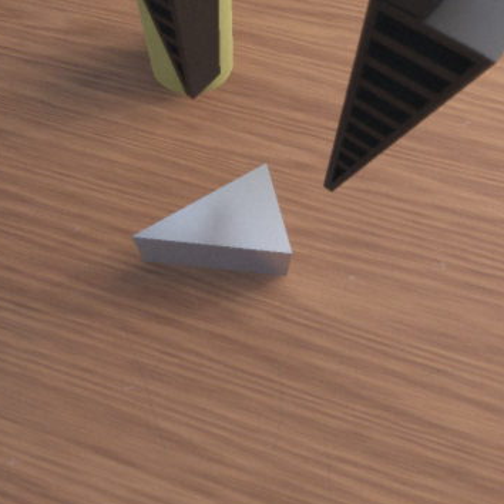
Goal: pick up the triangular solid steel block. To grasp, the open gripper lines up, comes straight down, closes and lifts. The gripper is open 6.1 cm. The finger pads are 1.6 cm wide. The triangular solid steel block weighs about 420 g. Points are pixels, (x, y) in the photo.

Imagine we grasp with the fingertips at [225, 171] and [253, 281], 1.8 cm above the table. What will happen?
It's held firmly, and lifts cleanly.
